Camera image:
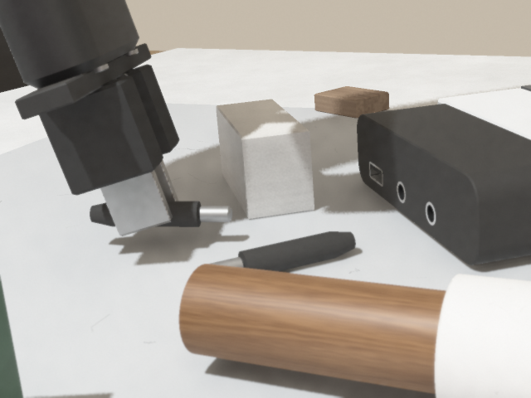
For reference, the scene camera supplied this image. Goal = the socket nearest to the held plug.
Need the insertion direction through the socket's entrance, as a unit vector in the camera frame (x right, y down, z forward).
[0.97, -0.14, 0.21]
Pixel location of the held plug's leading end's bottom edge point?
[231, 219]
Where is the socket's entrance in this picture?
[401, 192]
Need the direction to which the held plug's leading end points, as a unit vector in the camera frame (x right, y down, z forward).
[0.99, 0.00, -0.12]
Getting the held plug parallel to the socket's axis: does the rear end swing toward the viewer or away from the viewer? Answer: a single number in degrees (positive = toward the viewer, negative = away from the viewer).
19
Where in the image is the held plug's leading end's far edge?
[232, 214]
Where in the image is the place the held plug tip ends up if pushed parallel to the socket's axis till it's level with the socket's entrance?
[401, 188]
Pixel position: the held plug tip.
[231, 214]
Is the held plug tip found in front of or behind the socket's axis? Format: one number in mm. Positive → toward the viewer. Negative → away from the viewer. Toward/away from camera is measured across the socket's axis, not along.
0.6
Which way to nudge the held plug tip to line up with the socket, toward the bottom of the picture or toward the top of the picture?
down
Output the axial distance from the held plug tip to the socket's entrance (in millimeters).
60.8 mm
